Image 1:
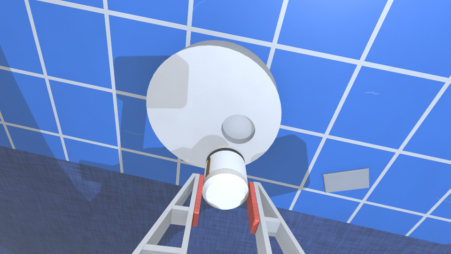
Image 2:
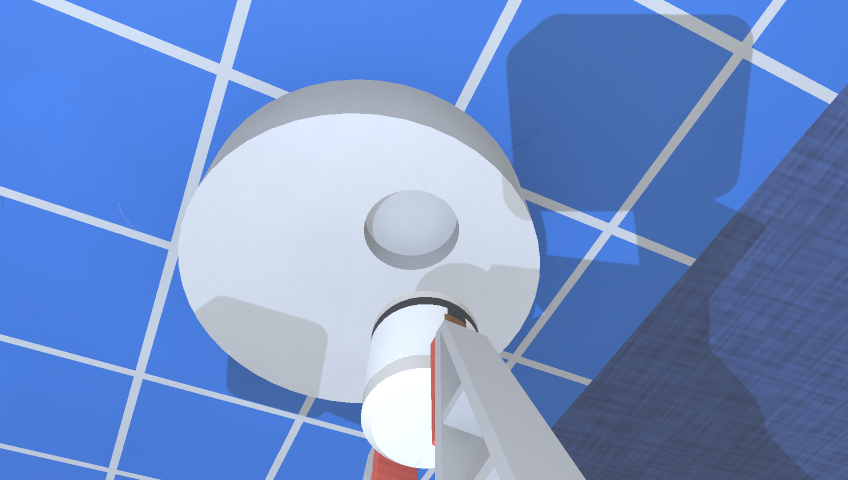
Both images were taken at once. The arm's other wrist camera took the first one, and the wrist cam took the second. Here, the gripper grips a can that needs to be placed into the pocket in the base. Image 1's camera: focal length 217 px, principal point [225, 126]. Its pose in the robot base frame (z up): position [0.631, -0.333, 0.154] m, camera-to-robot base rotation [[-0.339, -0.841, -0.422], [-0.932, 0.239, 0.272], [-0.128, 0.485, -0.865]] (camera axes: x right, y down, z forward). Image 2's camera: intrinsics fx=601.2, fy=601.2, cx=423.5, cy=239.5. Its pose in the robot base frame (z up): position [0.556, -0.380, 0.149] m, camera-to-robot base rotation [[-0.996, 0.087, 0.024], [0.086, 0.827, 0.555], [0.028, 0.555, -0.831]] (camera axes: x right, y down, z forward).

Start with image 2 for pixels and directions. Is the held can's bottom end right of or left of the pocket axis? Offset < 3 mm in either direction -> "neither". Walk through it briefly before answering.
Leading end at [425, 331], pocket at [411, 231]
Gap along the axis ≈ 30.2 mm
Pushed straight in, it lands at [421, 251]
Its miss has a component of 9.5 px right
Scale that way ≈ 3.96 px/mm
Offset = 9.5 / 3.96 = 2.4 mm
So: neither
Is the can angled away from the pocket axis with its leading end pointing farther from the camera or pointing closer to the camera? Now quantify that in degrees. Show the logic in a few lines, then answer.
If it were straight, the can would be seen about 42° from end-on
It's seen about 34° from end-on
Its tail end leans 42 - 34 = 8° closer to the camera, so its leading end points farther from the camera
So: farther, 8°
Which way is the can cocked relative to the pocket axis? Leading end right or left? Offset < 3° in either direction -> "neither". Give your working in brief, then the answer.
Leading end at [425, 331]
20 mm back along its center line: [425, 393]
If it were straight, that would be at [428, 404]
The difference has a component of 2.7 px left
At about 5.41 px/mm, that's 2.7 / 5.41 = 0.5 mm
Its tail end leans asin(0.5 / 20) = 1° that way, so its leading end points right
So: neither
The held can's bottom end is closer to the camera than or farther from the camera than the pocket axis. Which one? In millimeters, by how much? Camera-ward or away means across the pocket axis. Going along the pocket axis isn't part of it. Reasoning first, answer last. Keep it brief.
Image 2: leading end at [425, 331], pocket at [411, 231]
Image 1: leading end at [225, 160], pocket at [238, 129]
Let g be the gap along the axis, d the offset away from image 2's camera, and s the offset to the right in image 2
s ≈ 2.4 mm
In image 2 it looks 21.4 mm out along the axis: 0.54 g + 0.84 d - 0.01 s = 21.4
In image 1 it looks -4.6 mm across the axis (right is positive): -0.93 d + 0.38 s = -4.6
Solving: g = 30.5 mm, d = 5.9 mm
So: farther, 5.9 mm
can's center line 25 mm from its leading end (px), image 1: [225, 189]
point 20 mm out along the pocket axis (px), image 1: [235, 145]
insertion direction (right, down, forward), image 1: [0.13, -0.49, 0.86]
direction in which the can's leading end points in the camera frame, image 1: [0.00, -0.43, 0.90]
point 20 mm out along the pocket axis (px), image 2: [412, 280]
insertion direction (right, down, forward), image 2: [-0.03, -0.55, 0.83]
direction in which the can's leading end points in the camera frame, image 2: [0.00, -0.43, 0.90]
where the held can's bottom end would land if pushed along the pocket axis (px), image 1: [230, 134]
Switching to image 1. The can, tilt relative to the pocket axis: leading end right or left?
left
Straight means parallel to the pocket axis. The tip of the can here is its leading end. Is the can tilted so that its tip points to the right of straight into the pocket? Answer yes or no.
no
